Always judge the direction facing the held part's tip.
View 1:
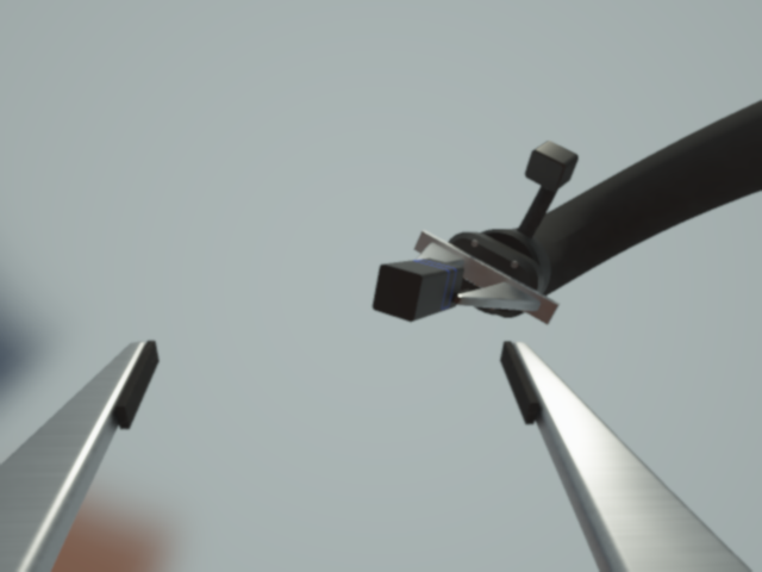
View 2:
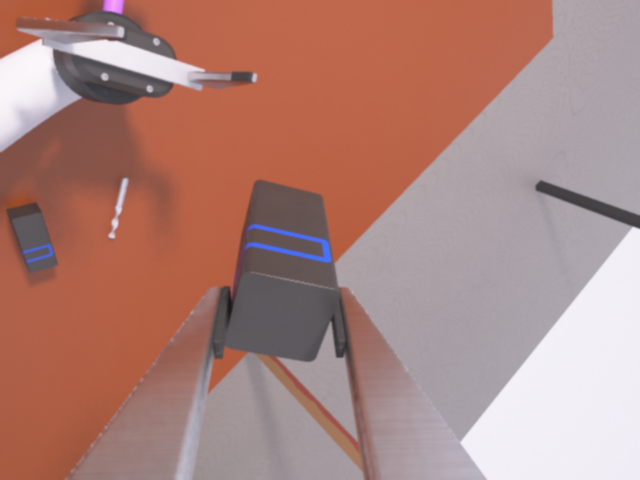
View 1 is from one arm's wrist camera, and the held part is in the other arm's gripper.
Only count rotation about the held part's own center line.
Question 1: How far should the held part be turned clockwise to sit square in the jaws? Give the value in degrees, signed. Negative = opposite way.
14

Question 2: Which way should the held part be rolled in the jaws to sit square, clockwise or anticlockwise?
clockwise
